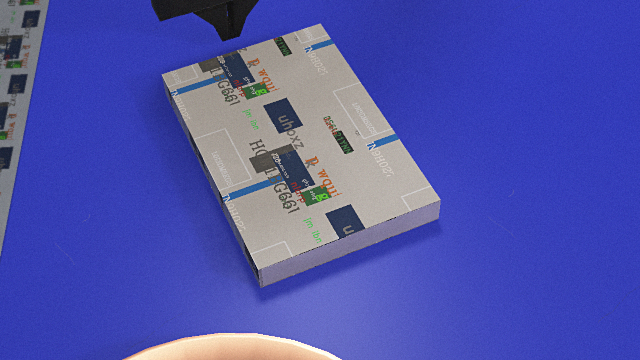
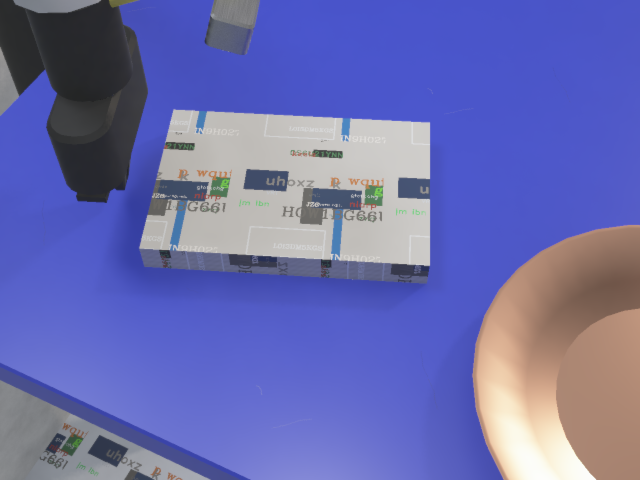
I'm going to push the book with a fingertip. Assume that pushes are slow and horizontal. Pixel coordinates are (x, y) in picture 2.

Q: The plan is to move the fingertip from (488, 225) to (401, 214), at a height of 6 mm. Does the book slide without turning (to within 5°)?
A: Yes
